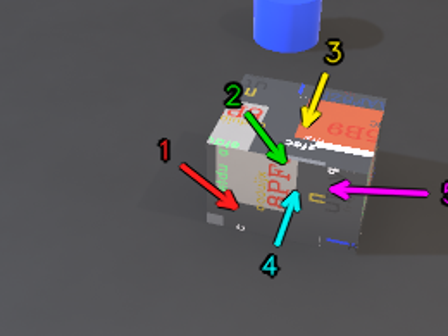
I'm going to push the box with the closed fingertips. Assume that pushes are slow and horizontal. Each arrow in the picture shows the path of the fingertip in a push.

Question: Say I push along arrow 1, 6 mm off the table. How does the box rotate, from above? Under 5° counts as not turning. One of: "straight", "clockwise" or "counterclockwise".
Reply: counterclockwise
